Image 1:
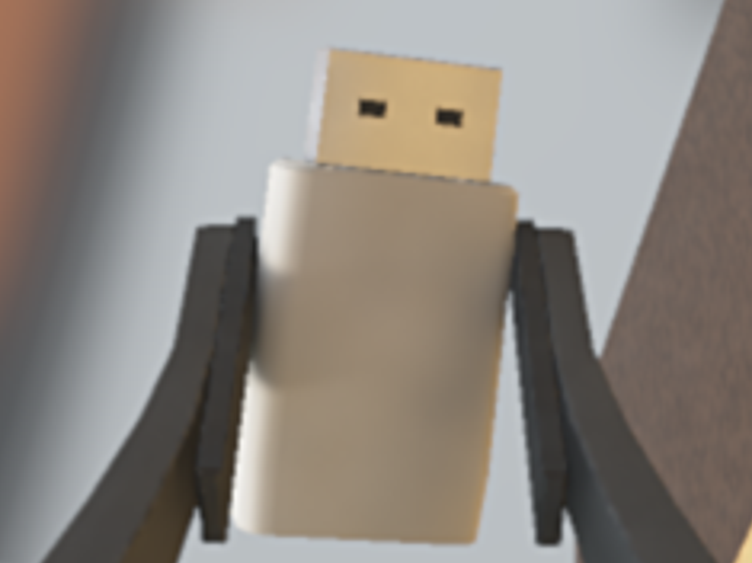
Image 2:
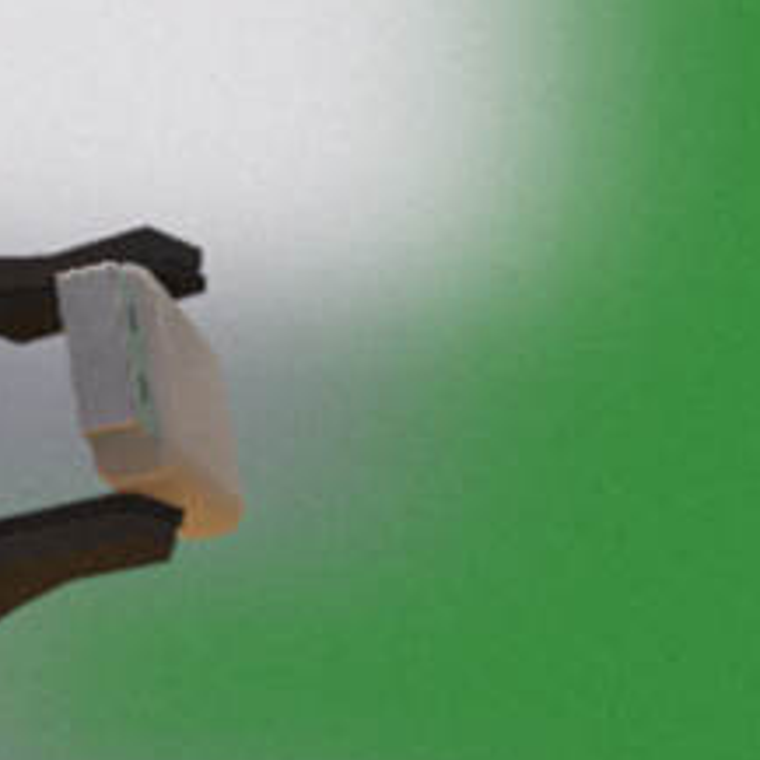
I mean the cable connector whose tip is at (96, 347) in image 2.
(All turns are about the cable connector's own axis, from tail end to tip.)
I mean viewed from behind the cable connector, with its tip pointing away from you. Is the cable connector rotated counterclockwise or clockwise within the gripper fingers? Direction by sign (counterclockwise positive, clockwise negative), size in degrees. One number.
-13
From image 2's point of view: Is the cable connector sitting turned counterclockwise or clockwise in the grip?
Counterclockwise
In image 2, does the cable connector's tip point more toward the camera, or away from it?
Toward
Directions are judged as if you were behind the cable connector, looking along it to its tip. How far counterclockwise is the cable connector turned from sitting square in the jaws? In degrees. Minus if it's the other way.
-13
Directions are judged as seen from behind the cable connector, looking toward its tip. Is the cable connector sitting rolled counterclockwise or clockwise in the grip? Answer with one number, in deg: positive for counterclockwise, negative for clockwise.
-13
